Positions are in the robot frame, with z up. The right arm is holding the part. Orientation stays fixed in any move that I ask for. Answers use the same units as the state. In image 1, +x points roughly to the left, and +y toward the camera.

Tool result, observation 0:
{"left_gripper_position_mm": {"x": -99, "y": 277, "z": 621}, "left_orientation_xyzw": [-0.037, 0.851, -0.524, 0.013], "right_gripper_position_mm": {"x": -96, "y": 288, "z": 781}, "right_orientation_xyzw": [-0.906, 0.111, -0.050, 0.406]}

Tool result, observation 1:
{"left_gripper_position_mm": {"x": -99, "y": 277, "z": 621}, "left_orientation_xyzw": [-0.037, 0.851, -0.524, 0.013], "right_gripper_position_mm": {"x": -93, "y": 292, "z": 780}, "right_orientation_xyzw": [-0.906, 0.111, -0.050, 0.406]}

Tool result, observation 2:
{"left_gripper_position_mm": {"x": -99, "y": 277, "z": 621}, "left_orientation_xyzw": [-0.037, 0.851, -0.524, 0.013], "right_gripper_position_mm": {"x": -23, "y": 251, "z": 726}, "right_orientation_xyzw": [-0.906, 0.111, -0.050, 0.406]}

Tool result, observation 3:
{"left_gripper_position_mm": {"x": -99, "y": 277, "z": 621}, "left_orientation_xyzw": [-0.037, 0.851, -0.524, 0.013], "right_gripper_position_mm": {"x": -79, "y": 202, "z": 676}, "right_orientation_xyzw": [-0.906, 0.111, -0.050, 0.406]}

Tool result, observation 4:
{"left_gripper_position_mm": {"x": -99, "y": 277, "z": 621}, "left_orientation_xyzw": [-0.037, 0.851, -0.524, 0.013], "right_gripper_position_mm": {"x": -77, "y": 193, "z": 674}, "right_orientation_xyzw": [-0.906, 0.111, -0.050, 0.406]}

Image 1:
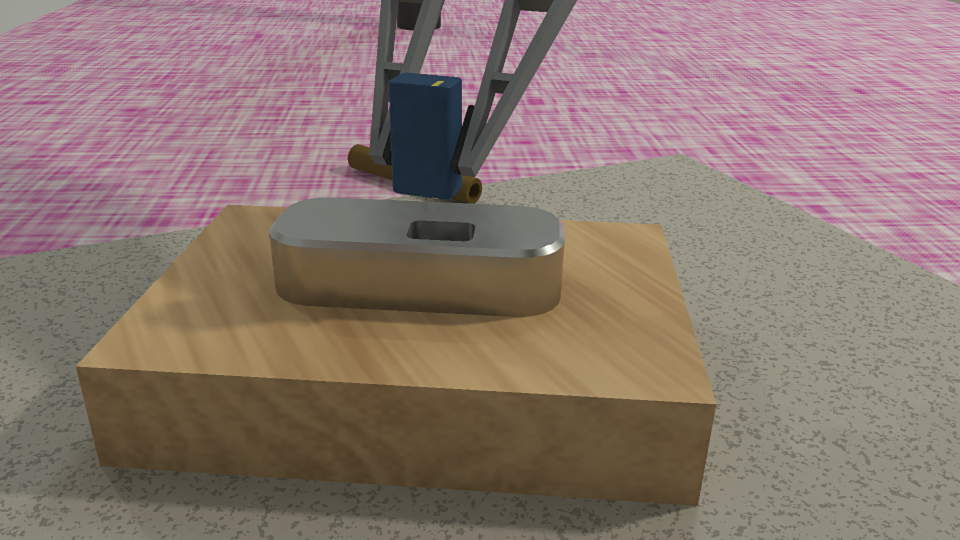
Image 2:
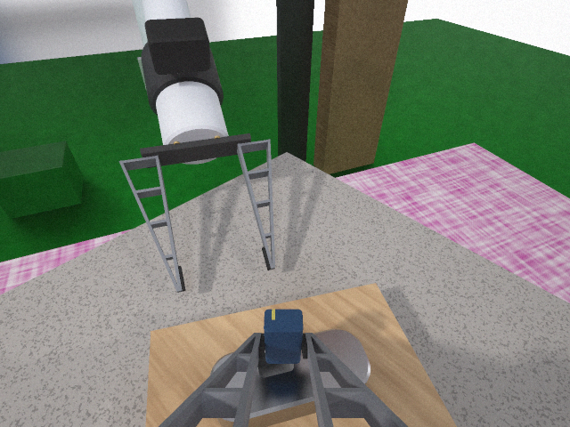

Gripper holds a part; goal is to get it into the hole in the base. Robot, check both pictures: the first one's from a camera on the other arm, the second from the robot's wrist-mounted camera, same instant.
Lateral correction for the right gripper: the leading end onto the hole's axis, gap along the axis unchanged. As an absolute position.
{"x": -81, "y": 194, "z": 674}
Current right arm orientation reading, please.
[-0.906, 0.111, -0.050, 0.406]
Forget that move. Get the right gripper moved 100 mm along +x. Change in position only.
{"x": 100, "y": 0, "z": 0}
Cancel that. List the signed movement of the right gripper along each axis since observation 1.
{"x": 16, "y": -99, "z": -106}
